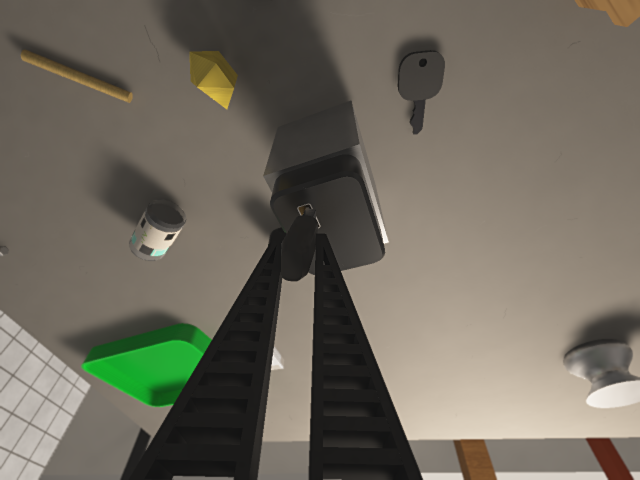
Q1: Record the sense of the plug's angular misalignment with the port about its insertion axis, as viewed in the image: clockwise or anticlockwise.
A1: clockwise
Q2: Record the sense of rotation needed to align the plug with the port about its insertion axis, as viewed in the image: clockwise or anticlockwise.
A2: anticlockwise
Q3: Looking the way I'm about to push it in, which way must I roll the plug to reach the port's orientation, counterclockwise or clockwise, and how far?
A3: Counterclockwise, 22°.
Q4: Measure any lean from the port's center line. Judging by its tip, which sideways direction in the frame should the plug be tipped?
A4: Left
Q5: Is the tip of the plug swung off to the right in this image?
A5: Yes.
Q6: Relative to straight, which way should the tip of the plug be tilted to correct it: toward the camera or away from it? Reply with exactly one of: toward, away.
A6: toward
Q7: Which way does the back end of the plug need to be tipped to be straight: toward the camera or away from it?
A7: The back end needs to be tipped away from the camera.
